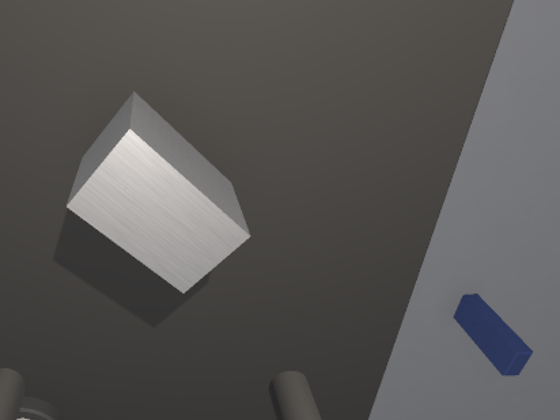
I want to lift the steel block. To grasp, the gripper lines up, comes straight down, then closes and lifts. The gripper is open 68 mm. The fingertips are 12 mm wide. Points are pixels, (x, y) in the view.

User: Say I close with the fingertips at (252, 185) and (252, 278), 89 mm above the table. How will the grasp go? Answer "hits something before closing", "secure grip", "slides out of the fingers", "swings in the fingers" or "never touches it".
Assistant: never touches it
